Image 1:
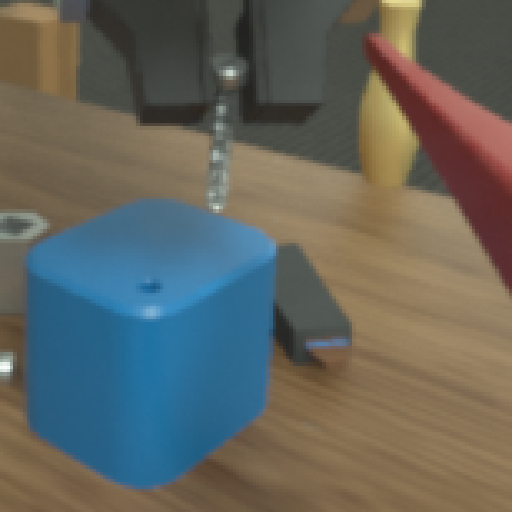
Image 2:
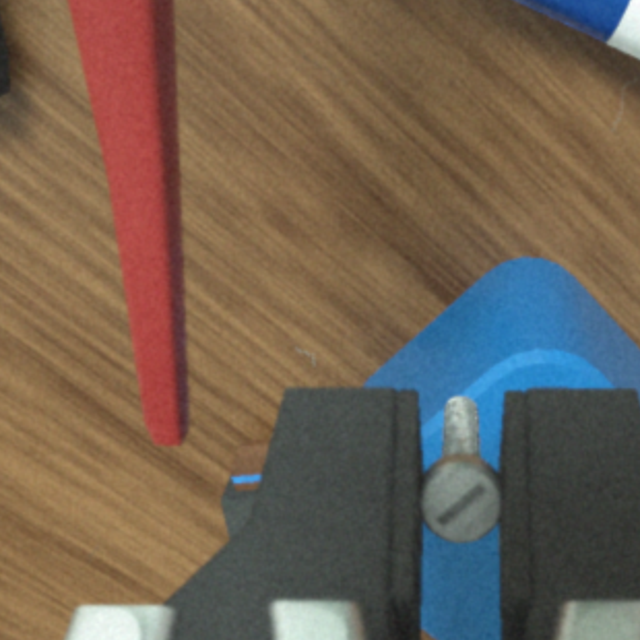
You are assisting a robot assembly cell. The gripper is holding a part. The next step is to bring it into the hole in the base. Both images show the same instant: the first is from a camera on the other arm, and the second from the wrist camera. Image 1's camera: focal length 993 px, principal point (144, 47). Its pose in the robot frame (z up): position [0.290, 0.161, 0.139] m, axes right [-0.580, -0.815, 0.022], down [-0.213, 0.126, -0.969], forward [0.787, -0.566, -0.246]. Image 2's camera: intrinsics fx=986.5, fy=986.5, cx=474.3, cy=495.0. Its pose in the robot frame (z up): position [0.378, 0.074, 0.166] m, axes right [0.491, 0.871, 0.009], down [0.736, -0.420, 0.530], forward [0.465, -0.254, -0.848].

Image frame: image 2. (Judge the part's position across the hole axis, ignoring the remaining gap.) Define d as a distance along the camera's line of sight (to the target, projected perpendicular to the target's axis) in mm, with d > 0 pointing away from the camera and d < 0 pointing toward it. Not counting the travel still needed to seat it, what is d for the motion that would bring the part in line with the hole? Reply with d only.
14
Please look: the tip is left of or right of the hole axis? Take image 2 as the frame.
Left
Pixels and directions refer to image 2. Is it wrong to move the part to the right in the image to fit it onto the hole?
No
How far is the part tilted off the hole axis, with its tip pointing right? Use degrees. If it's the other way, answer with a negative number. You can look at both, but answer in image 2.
-1
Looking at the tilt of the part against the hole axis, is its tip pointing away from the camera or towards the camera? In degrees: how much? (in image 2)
Away, 11°
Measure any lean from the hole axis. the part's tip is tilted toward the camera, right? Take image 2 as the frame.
no
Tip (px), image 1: (215, 204)
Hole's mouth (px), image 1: (149, 285)
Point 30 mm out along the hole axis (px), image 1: (152, 148)
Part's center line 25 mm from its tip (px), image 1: (225, 87)
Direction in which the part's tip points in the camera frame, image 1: [-0.04, 0.90, 0.43]
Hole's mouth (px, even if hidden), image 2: (537, 418)
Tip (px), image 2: (461, 411)
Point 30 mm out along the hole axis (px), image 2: (553, 537)
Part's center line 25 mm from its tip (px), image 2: (461, 485)
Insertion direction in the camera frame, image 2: [-0.01, -0.53, 0.85]
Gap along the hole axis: 24 mm
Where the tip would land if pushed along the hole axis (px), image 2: (461, 332)
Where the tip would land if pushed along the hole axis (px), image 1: (211, 316)
